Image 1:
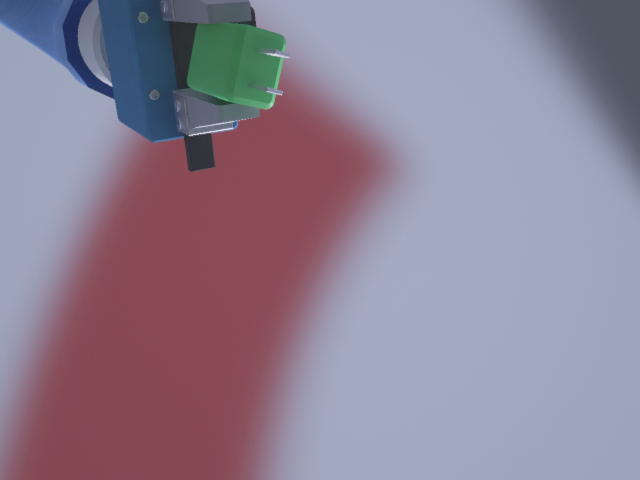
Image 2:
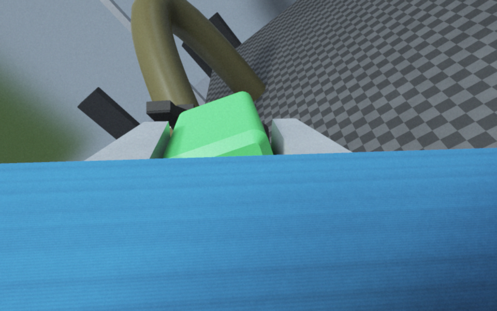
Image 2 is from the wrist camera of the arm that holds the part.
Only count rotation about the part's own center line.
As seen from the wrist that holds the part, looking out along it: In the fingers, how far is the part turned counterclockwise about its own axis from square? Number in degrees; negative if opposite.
19

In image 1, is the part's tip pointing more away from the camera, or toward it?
toward

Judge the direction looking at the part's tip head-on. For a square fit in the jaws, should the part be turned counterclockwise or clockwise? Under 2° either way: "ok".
counterclockwise

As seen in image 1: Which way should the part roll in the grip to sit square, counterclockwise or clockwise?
counterclockwise
